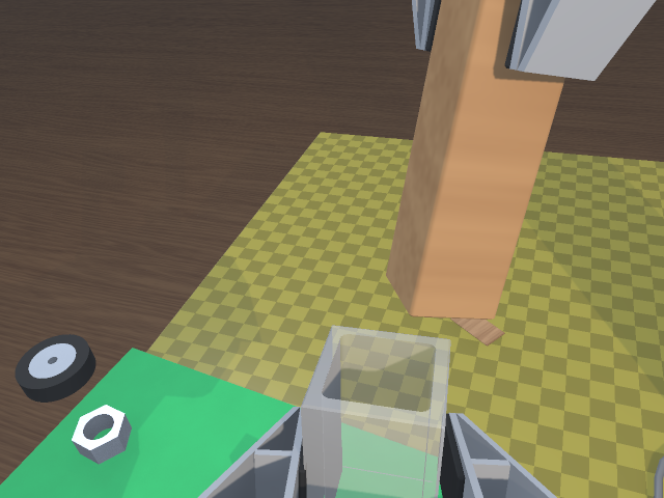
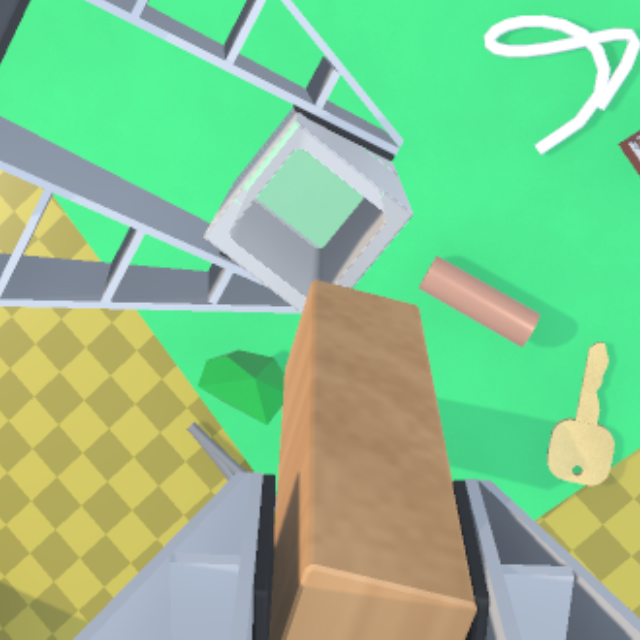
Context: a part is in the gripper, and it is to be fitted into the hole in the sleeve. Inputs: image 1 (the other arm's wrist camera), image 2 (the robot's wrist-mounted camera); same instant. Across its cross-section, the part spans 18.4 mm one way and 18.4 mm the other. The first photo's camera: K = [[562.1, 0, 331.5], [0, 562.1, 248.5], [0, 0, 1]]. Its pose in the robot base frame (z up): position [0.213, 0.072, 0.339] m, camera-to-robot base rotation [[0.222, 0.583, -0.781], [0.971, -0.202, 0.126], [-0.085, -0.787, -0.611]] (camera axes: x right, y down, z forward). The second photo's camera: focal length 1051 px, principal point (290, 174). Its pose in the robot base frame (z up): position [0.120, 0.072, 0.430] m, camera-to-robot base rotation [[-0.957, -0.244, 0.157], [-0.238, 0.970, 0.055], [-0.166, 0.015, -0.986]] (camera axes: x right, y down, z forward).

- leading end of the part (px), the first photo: (437, 296)
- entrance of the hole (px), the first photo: (381, 369)
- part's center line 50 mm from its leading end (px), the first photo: (498, 48)
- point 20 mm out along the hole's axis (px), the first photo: (384, 281)
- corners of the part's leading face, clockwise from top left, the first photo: (386, 276), (459, 280), (493, 319), (410, 316)
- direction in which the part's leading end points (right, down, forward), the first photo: [-0.15, 0.91, 0.38]
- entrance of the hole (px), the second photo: (307, 226)
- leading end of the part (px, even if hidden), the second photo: (351, 339)
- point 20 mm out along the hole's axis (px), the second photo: (304, 253)
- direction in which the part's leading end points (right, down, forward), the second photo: [0.03, -0.33, 0.94]
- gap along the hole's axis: 0.7 cm
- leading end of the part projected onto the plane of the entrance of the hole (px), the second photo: (350, 326)
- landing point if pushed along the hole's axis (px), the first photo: (434, 325)
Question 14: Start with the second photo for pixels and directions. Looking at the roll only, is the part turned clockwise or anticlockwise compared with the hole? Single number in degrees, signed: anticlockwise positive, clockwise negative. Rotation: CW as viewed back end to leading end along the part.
23
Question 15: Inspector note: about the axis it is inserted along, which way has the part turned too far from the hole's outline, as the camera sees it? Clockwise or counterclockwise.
counterclockwise
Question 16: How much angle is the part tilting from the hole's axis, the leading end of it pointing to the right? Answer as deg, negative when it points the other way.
-1
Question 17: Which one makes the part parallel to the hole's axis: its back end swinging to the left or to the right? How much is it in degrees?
left, 1°
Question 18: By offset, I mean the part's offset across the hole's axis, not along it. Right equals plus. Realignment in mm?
-7 mm
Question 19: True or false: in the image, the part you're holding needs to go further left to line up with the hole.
True
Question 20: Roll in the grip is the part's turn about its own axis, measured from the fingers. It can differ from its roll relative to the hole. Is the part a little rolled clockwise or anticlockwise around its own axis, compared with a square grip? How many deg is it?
clockwise, 14°
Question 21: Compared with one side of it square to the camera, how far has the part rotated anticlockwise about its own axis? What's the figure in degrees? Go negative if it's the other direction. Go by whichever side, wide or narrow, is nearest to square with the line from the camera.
-19
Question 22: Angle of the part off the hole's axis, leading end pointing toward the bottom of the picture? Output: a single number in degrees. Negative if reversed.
-10
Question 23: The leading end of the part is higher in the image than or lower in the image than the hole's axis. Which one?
lower
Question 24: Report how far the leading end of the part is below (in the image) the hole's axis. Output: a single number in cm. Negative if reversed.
1.8
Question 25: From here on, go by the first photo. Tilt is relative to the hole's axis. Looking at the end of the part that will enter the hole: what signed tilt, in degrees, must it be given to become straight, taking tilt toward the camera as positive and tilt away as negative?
-6°
